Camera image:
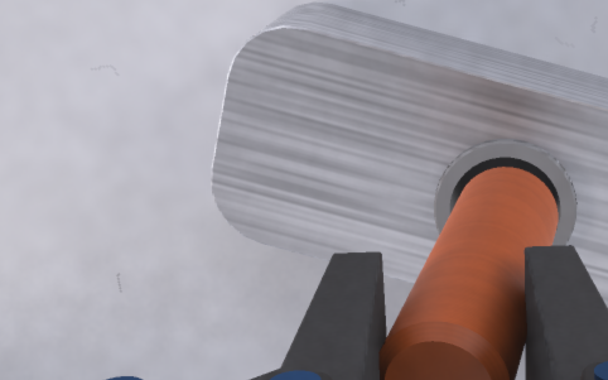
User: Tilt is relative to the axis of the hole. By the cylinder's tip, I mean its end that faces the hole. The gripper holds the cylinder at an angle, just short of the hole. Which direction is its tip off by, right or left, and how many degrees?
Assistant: Right, 6.6 degrees
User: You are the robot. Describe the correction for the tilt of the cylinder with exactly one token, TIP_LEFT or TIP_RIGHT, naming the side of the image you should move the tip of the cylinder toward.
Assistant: TIP_LEFT
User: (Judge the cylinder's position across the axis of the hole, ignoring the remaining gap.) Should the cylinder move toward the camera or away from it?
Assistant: away
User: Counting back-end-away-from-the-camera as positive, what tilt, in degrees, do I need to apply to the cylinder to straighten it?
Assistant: -3.4 degrees
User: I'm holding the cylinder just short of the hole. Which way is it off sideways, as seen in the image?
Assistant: Right.
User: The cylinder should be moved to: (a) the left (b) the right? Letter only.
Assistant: a
